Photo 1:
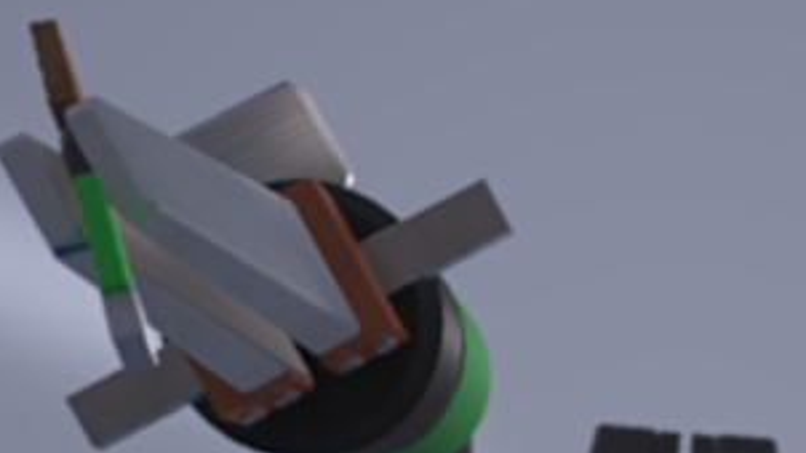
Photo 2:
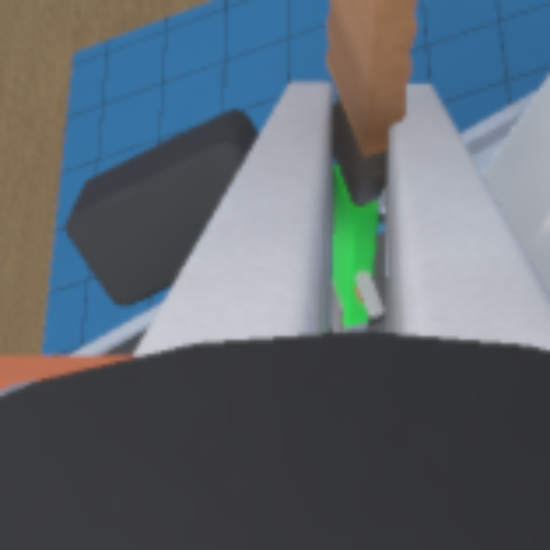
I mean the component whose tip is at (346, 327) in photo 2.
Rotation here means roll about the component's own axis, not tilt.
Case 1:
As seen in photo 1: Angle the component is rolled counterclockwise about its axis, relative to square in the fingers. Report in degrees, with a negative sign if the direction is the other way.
-19

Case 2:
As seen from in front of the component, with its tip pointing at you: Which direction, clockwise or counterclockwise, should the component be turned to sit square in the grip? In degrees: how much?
19° counterclockwise

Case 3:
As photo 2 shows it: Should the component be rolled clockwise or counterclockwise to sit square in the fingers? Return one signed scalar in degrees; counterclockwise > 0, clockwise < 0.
-19
